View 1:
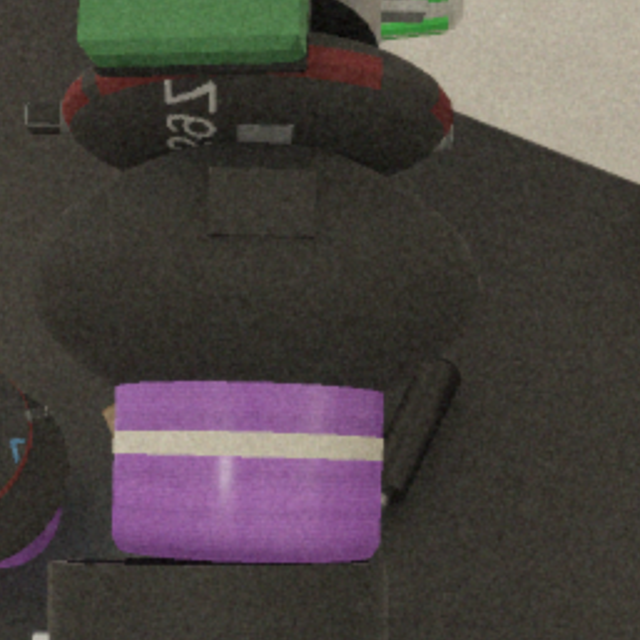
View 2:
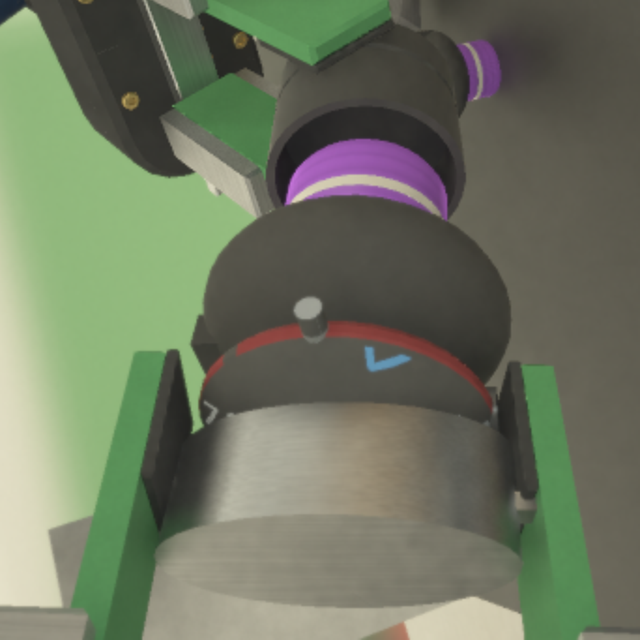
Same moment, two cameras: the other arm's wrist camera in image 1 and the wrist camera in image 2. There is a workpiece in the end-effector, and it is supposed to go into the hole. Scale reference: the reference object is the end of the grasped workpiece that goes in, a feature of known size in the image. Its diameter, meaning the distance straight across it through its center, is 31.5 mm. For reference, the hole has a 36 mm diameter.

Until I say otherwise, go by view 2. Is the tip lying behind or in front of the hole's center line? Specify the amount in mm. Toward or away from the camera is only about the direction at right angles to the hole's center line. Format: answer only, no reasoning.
Behind, 3.2 mm

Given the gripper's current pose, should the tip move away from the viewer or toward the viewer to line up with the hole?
Toward

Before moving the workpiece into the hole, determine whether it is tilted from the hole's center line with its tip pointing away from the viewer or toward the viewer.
Toward

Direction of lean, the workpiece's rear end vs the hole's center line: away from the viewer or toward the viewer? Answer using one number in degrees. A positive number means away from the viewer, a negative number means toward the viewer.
+2

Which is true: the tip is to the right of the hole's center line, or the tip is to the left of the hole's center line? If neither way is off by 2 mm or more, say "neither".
neither

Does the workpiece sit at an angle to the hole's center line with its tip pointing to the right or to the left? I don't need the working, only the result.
Right
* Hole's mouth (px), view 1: [217, 561]
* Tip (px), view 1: [244, 550]
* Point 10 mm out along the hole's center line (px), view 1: [217, 476]
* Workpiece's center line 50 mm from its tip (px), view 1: [256, 129]
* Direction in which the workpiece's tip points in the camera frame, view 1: [-0.03, 1.00, -0.01]
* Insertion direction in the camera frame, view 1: [0.00, 1.00, -0.08]
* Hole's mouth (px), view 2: [365, 181]
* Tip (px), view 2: [367, 198]
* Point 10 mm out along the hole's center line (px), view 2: [365, 215]
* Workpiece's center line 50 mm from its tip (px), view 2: [346, 417]
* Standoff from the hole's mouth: 1.2 mm
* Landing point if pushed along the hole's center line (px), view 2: [367, 194]
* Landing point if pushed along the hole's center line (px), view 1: [244, 561]

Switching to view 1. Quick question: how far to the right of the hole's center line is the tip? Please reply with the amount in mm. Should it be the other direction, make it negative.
+3.2

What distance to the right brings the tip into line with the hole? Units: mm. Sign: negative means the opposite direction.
-3.2

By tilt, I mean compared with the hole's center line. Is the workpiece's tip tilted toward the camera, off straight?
No.
